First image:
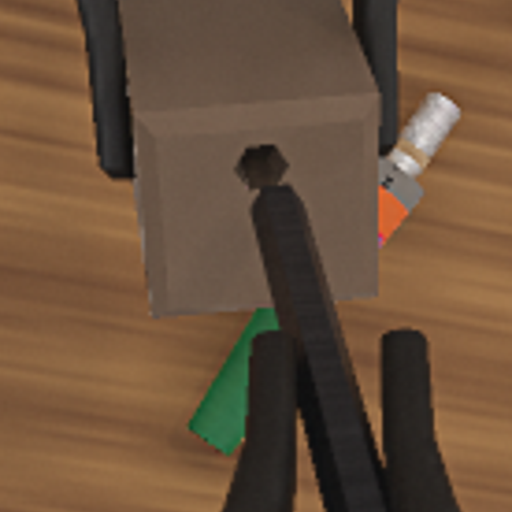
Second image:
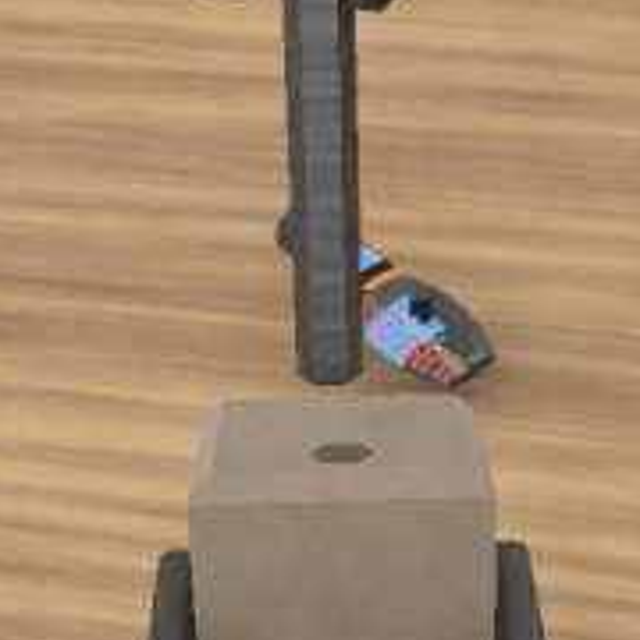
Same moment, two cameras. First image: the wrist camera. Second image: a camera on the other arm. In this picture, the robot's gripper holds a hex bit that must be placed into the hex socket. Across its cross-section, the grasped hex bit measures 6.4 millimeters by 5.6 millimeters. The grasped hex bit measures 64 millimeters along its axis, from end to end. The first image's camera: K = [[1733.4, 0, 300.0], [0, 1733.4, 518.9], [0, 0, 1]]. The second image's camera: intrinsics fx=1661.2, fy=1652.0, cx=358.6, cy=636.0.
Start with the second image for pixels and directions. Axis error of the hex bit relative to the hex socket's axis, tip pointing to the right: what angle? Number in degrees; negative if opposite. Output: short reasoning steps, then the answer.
Tip at (330, 377)
30 mm back along its center line: (320, 52)
If it were straight, that would be at (320, 52)
The difference has a component of 0.0 px to the right
At about 11.25 px/mm, that's 0.0 / 11.25 = 0.0 mm
Its rear end leans asin(0.0 / 30) = 0° that way
So: 0
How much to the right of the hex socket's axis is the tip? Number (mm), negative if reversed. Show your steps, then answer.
Tip at (330, 377), hex socket at (340, 453)
Gap along the axis ≈ 7.3 mm
Pushed straight in, it lands at (332, 449)
Its miss has a component of 8.0 px to the left
Scale that way ≈ 10.19 px/mm
Offset = 8.0 / 10.19 = 0.8 mm
So: -0.8
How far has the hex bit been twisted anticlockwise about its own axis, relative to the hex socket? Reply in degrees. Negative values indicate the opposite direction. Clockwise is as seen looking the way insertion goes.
0
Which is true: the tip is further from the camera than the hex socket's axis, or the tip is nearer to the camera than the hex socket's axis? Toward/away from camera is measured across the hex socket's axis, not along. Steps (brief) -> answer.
The second image: tip at (330, 377), hex socket at (340, 453)
The first image: tip at (276, 205), hex socket at (261, 167)
Let g be the gap along the axis, d the offset away from the second image's camera, and s the offset to the right in the second image
s ≈ -0.8 mm
In the second image it looks 7.3 mm out along the axis: 0.95 g + 0.32 d = 7.3
In the first image it looks 4.6 mm out along the axis: 0.47 g + 0.86 d - 0.18 s = 4.6
Solving: g = 7.3 mm, d = 1.2 mm
So: further
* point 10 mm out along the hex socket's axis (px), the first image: (272, 207)
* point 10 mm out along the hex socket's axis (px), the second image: (337, 353)
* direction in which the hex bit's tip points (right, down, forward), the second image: [0.02, 0.90, 0.43]
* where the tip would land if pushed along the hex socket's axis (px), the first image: (268, 175)
